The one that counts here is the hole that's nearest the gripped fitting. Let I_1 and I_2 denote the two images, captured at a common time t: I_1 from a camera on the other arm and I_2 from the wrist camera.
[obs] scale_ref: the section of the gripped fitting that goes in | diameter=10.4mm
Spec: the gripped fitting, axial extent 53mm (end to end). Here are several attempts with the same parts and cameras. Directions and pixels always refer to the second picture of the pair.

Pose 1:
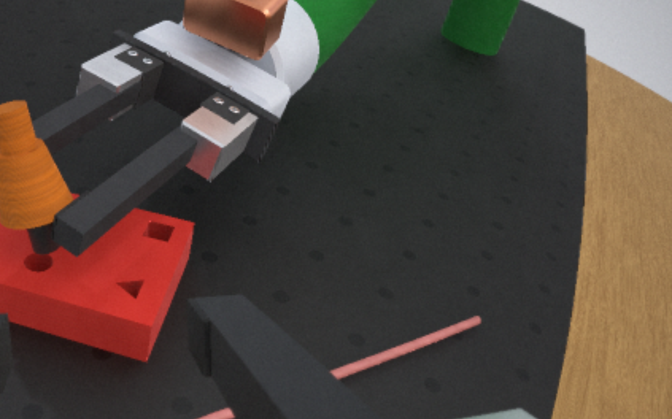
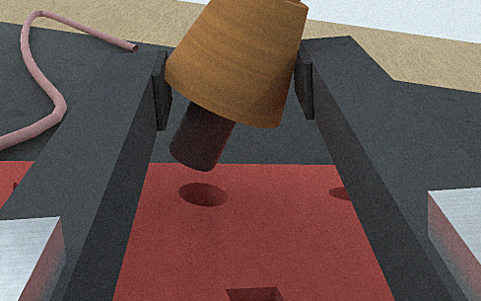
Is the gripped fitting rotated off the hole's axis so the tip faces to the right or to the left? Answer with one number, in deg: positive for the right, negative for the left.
-16
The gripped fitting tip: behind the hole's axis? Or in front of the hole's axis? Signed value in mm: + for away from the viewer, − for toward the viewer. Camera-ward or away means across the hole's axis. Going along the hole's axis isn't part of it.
-1.1
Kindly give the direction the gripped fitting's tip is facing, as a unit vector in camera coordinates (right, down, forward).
[-0.40, 0.89, 0.22]

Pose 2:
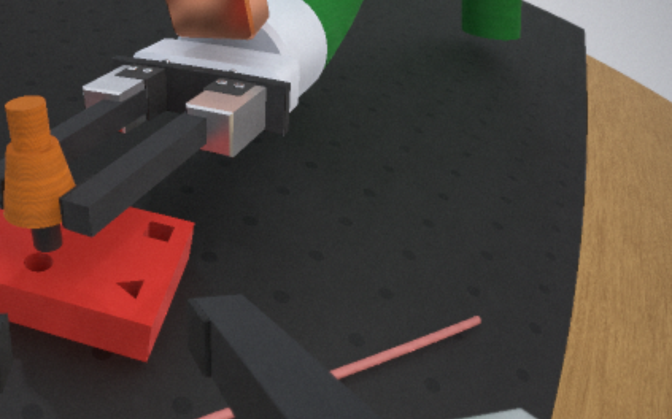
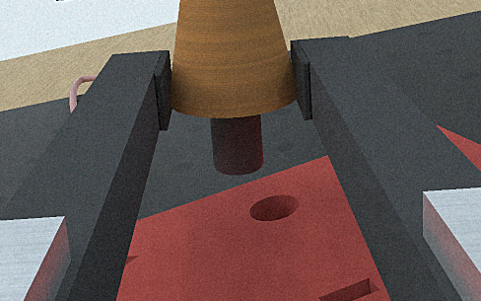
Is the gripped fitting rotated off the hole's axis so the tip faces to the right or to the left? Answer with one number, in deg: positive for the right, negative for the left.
-9
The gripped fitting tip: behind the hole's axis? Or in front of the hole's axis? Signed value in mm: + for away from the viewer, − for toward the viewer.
0.4
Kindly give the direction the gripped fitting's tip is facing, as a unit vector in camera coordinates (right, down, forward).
[0.08, 0.97, 0.24]

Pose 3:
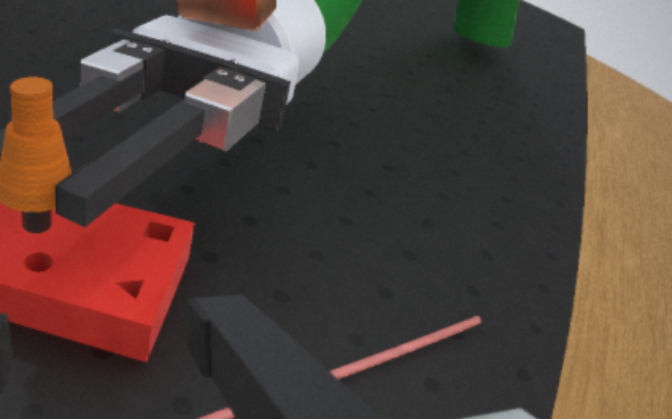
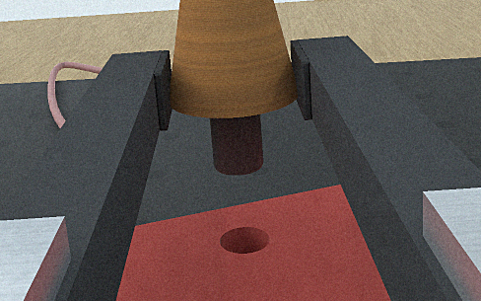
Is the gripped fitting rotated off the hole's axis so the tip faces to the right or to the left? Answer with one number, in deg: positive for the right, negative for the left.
0
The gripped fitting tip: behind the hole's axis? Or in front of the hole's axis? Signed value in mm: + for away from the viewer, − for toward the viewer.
0.0
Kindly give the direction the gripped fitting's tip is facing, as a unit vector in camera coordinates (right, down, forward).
[0.08, 0.97, 0.24]

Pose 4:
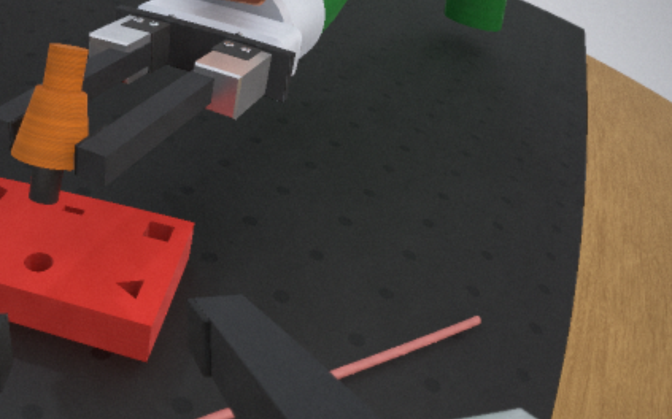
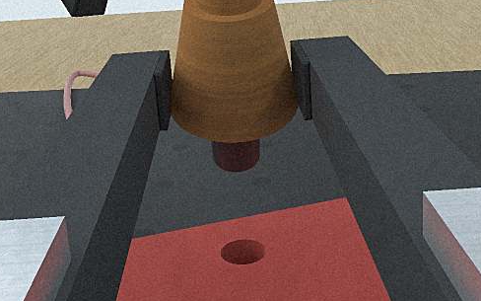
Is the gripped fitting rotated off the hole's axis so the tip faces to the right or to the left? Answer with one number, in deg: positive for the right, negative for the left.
-1
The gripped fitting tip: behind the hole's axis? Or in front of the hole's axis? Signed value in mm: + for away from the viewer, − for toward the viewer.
-4.1
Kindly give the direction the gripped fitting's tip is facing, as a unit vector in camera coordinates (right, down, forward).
[0.06, 0.84, 0.53]

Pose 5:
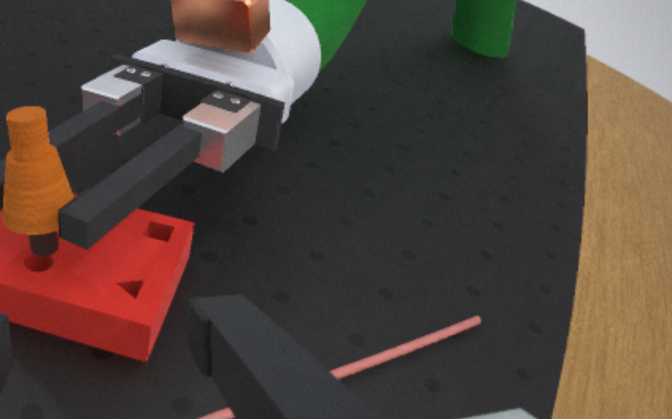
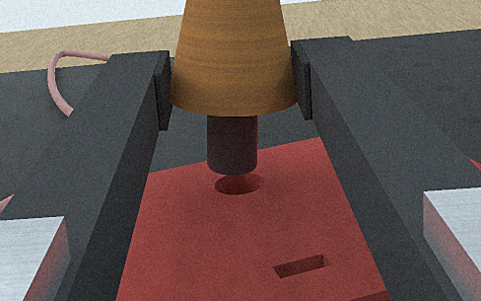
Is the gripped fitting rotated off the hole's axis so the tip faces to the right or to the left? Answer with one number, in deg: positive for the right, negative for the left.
-6
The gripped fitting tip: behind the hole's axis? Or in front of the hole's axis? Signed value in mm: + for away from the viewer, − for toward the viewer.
-2.6
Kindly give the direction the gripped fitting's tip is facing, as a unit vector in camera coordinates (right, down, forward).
[0.01, 0.97, 0.23]
